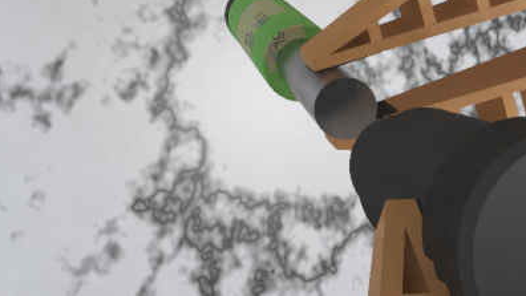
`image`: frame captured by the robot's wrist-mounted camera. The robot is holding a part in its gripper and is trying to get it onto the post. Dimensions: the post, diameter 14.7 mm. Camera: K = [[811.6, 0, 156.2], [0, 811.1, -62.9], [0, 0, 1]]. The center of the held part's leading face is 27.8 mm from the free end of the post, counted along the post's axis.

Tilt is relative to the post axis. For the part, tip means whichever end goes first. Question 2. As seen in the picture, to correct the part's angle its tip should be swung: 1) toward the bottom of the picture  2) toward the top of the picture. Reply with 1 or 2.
2
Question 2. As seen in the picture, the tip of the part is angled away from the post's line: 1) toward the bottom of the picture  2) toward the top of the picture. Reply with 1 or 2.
1
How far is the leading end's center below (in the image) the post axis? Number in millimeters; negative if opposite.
3
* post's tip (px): [345, 108]
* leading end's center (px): [399, 166]
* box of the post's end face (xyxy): [314, 77, 376, 139]
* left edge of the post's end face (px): [313, 109]
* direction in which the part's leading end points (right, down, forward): [-0.05, 0.11, 0.99]
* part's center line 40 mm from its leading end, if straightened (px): [494, 265]
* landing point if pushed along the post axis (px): [357, 122]
